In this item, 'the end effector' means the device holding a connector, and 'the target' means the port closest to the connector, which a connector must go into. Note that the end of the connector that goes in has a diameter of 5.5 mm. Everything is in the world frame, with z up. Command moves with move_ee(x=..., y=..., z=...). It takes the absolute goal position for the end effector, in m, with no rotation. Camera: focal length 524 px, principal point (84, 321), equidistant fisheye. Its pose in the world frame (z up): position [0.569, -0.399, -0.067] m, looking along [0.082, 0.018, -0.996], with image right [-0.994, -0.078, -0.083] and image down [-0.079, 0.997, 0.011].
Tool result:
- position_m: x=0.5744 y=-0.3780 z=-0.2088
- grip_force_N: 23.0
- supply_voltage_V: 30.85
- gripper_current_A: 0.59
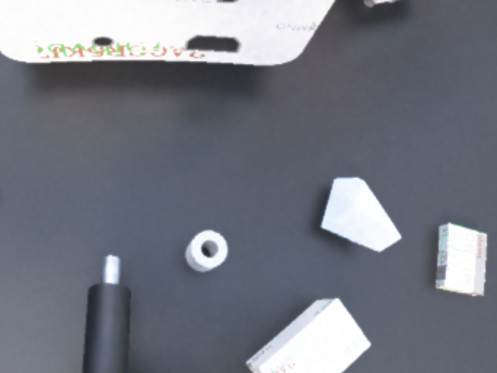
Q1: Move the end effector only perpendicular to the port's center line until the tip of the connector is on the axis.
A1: move_ee(x=0.5770, y=-0.3778, z=-0.2040)
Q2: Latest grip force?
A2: 23.0 N
